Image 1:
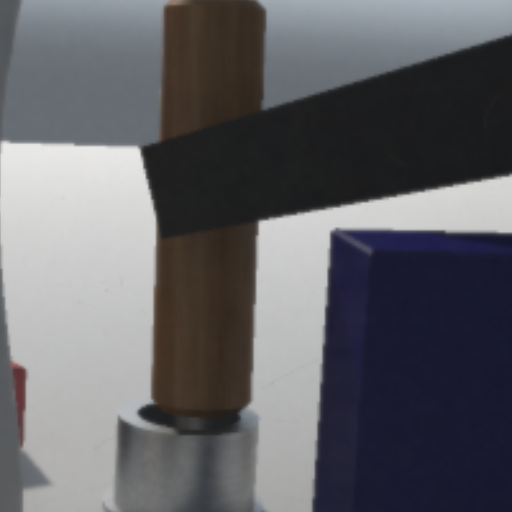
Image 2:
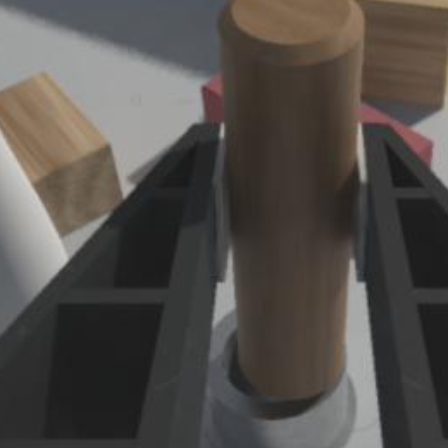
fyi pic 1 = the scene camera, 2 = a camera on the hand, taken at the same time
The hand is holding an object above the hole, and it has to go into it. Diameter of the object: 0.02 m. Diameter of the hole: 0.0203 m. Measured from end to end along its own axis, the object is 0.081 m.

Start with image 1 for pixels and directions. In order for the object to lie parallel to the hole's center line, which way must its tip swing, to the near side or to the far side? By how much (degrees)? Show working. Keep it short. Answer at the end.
If it were straight, the object would be seen about 74° from end-on
It's seen about 77° from end-on
Its top leans 77 - 74 = 3° to the far side, so its tip points to the near side
So: far side, 3°
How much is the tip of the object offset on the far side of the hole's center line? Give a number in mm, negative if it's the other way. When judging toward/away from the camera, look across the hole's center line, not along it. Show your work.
Image 1: tip at (200, 408), hole at (188, 414)
Image 2: tip at (291, 360), hole at (274, 355)
Let g be the gap along the axis, d the offset away from image 1's camera, and s the offset to the right in image 1
s ≈ 2.3 mm
In image 1 it looks 1.3 mm out along the axis: 0.96 g + 0.28 d = 1.3
In image 2 it looks 3.1 mm across the axis (right is positive): 0.99 d + 0.17 s = 3.1
Solving: g = 0.6 mm, d = 2.7 mm
So: 2.7
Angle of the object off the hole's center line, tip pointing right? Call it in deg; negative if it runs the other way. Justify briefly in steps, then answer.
Tip at (200, 408)
50 mm back along its center line: (209, 156)
If it were straight, that would be at (215, 157)
The difference has a component of 5.5 px left
At about 5.13 px/mm, that's 5.5 / 5.13 = 1.1 mm
Its top leans asin(1.1 / 50) = 1° that way, so its tip points right
So: 1
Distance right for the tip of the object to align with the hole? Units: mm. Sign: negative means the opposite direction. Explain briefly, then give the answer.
Tip at (200, 408), hole at (188, 414)
Gap along the axis ≈ 0.6 mm
Pushed straight in, it lands at (200, 411)
Its miss has a component of 11.8 px right
Scale that way ≈ 5.07 px/mm
Offset = 11.8 / 5.07 = 2.3 mm
So: -2.3
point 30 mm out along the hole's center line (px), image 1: (197, 264)
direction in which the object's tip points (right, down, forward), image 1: [-0.04, 1.00, 0.07]
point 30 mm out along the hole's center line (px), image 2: (265, 257)
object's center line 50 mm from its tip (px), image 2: (291, 172)
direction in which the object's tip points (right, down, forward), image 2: [0.00, 0.72, 0.69]
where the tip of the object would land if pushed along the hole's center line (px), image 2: (291, 361)
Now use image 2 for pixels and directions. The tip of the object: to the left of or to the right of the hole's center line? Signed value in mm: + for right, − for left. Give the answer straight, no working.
3.1
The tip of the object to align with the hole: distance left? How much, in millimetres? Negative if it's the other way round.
3.1
